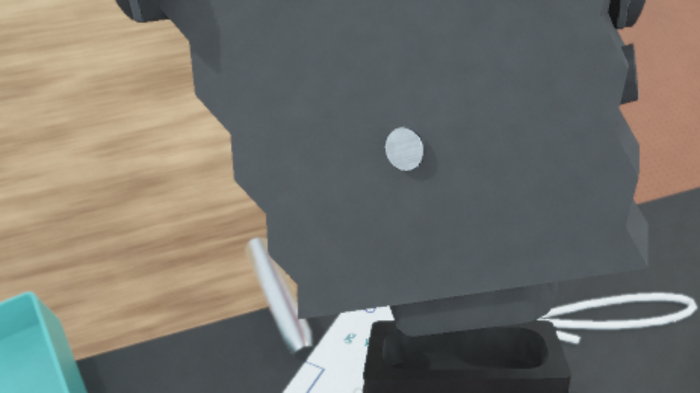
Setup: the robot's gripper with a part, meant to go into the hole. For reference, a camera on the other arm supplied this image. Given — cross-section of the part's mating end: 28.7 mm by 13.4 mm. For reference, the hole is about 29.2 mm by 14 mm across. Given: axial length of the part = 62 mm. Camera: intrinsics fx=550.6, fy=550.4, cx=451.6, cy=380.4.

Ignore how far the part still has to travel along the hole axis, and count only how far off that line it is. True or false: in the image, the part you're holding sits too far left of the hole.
False
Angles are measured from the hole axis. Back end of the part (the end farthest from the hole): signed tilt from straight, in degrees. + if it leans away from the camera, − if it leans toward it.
4°
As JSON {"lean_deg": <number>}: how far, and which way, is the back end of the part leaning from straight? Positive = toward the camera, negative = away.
{"lean_deg": -4}
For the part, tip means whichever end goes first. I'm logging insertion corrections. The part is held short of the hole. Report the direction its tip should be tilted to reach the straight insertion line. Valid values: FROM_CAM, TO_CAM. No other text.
FROM_CAM
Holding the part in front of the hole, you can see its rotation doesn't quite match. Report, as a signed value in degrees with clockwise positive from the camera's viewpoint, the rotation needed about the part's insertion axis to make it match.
-18 degrees
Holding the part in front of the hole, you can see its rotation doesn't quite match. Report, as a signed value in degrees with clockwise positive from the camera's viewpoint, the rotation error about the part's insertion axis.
+18 degrees
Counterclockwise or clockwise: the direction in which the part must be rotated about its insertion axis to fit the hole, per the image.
counterclockwise
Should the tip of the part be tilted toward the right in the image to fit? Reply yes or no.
no
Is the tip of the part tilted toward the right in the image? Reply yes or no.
yes
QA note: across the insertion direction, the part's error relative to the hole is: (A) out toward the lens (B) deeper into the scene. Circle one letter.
B
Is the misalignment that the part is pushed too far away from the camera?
Yes
